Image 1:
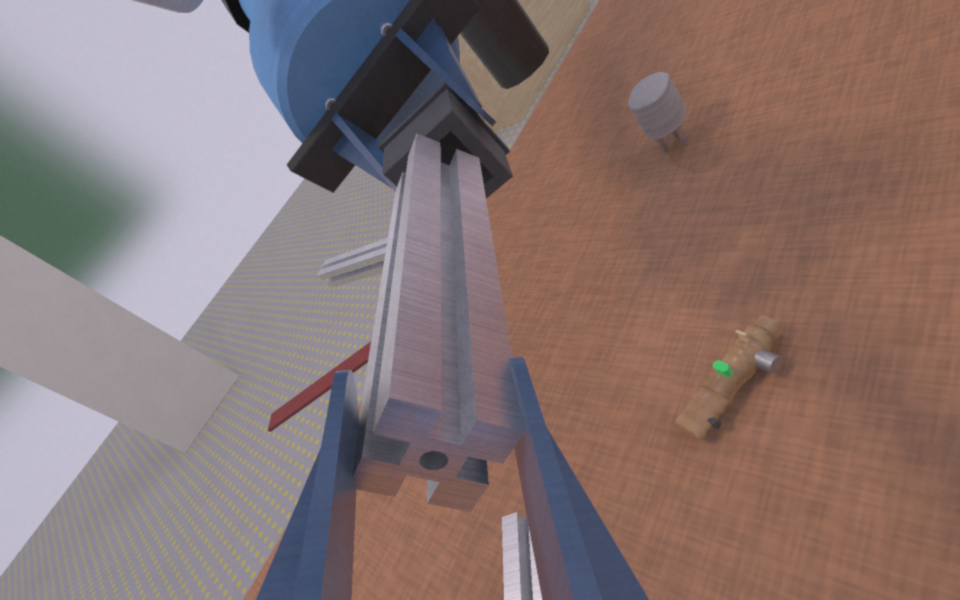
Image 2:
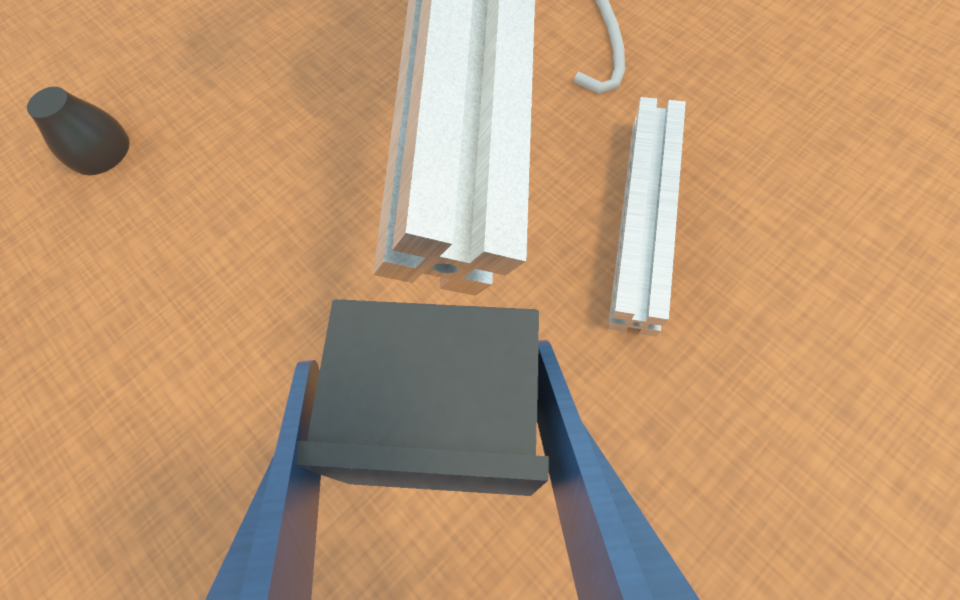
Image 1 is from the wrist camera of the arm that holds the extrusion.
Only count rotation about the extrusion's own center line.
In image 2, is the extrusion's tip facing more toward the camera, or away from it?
toward
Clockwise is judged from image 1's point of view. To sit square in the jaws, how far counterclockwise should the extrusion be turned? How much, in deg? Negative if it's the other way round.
23
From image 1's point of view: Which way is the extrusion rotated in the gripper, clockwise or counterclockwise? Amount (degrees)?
clockwise, 23°
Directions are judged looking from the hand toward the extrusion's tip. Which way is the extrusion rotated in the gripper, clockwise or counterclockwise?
clockwise
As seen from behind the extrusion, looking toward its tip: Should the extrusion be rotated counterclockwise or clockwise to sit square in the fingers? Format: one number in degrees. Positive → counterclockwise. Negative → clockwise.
23
